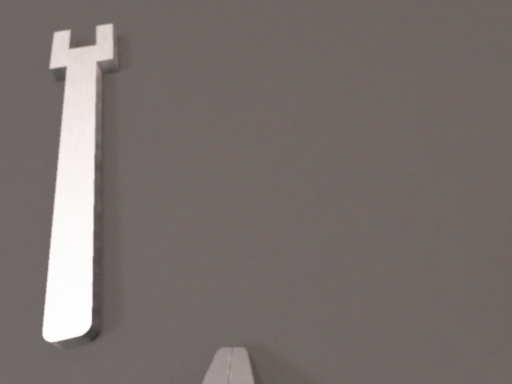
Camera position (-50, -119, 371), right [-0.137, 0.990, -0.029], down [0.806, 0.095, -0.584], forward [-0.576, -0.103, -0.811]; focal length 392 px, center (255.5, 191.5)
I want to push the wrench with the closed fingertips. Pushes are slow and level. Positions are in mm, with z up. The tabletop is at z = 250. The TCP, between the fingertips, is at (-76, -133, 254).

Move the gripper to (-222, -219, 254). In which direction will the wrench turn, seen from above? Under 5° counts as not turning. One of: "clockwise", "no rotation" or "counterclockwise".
no rotation

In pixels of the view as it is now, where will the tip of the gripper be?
(117, 38)
